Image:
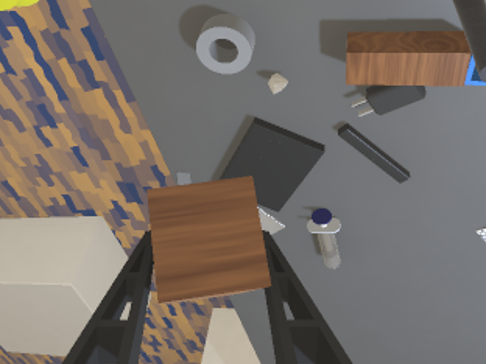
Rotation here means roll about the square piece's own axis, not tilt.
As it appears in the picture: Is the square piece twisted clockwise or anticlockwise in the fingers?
anticlockwise

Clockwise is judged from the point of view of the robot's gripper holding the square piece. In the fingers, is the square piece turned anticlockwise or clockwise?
anticlockwise
